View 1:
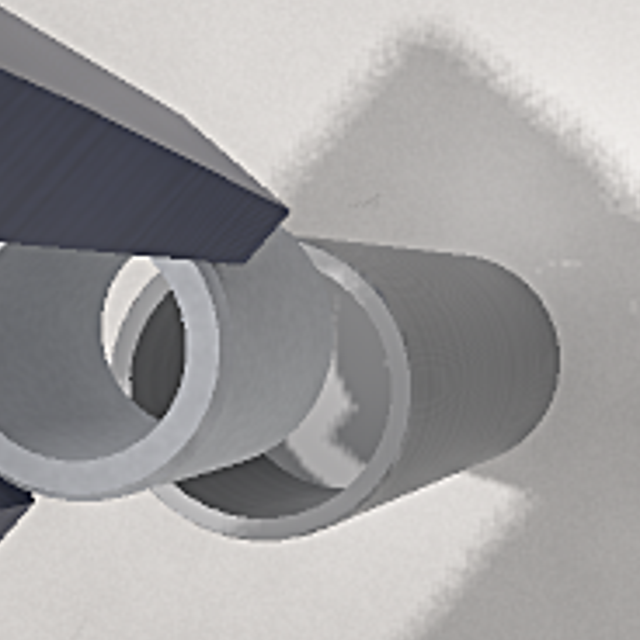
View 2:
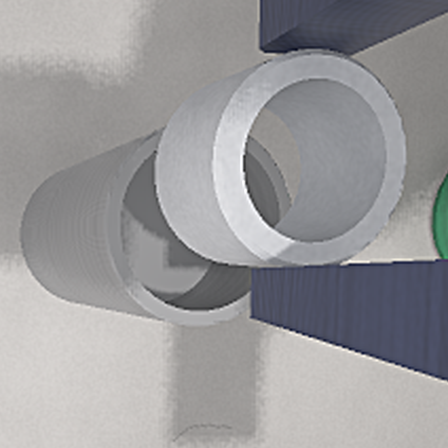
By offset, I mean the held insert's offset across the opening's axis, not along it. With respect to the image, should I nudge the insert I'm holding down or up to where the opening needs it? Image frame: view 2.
down
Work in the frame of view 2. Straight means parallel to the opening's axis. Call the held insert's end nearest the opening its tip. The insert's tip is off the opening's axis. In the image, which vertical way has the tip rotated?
Up
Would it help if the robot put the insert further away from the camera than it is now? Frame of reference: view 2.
Yes
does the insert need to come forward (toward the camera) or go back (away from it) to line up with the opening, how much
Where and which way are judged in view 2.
back, 1.1 mm
